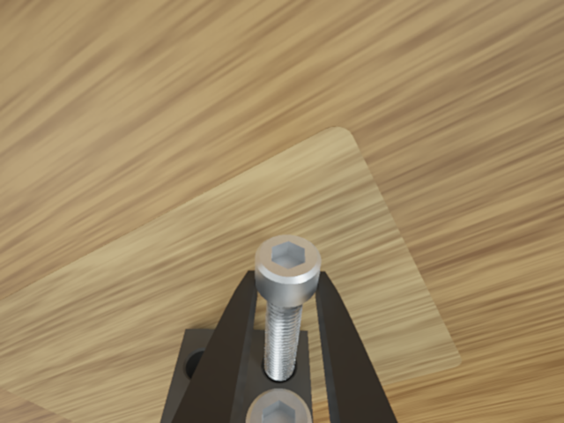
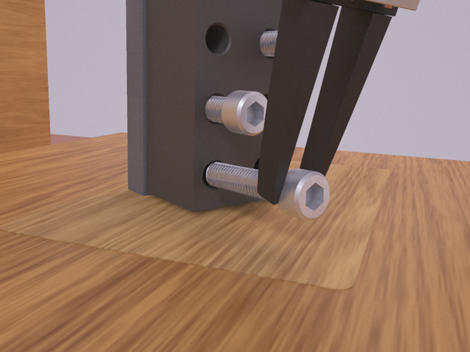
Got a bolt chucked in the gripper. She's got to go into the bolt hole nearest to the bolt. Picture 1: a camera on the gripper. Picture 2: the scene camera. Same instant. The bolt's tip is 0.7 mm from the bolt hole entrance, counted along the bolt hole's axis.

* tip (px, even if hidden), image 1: (279, 366)

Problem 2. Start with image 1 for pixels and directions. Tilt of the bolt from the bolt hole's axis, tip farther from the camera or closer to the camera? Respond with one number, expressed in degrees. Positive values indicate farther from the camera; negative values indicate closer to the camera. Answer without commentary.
3

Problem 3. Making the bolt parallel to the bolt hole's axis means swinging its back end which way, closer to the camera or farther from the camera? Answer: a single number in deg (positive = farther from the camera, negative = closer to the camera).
3

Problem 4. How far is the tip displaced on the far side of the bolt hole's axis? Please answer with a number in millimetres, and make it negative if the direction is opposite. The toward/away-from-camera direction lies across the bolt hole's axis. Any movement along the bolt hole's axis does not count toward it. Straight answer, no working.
-0.9
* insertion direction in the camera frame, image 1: [-0.02, 0.81, 0.59]
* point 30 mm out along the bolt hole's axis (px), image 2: (239, 182)
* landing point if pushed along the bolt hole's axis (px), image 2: (215, 174)

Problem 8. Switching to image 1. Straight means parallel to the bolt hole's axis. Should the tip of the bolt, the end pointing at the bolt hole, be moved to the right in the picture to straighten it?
Yes

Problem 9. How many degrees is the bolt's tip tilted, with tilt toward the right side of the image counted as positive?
-2°
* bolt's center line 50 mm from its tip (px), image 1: (282, 323)
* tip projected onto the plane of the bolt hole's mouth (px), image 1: (279, 366)
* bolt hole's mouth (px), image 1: (279, 365)
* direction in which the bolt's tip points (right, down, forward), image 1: [-0.04, 0.77, 0.63]
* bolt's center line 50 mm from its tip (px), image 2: (255, 183)
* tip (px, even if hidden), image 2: (215, 174)
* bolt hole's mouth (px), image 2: (215, 175)
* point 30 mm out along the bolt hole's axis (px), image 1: (279, 339)

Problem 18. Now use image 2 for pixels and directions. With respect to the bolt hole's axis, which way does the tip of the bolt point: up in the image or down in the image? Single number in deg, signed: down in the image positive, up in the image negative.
2

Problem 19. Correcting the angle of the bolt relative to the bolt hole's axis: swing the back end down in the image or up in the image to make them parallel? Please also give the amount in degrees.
down, 2°

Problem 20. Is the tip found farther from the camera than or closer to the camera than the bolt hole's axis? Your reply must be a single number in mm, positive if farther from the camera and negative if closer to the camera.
-0.4
